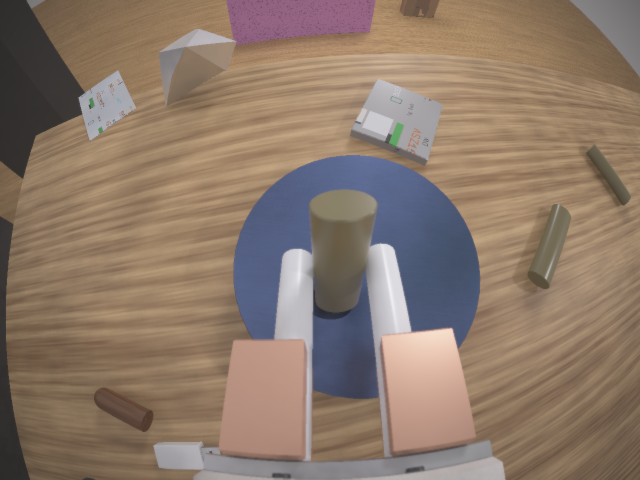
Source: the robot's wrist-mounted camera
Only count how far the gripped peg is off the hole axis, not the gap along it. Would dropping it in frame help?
Yes
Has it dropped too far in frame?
No
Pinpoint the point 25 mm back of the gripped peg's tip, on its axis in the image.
(338, 277)
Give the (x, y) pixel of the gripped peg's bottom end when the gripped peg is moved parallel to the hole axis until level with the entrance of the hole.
(336, 300)
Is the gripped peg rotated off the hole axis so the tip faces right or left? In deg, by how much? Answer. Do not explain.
3.2 degrees right
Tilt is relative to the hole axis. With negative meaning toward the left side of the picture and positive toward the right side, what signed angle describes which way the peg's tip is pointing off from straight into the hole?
+3.2°
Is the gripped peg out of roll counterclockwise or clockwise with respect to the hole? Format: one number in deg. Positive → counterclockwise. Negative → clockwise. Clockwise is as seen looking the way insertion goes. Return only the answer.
9.7
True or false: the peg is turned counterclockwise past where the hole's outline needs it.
True
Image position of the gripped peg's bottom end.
(337, 300)
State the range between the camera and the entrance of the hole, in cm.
16.3 cm
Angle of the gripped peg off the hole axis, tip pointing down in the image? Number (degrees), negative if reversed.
16.1
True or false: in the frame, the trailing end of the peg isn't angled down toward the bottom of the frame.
True
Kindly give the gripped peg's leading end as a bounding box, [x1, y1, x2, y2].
[316, 288, 357, 311]
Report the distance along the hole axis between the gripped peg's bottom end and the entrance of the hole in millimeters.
Can't tell exactly when looking along the axis: probably 0 to 14 mm. A side view would settle it.
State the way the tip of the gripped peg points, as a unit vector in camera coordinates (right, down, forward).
[0.02, 0.58, 0.81]
